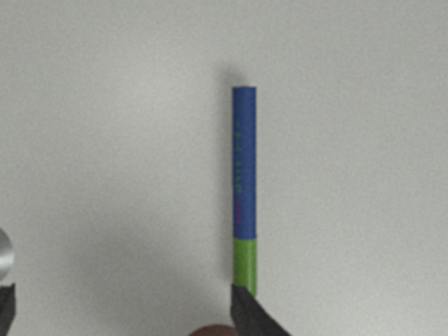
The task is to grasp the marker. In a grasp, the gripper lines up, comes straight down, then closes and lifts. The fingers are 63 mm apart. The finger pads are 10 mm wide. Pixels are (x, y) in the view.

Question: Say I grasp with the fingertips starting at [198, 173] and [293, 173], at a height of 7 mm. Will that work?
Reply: Yes
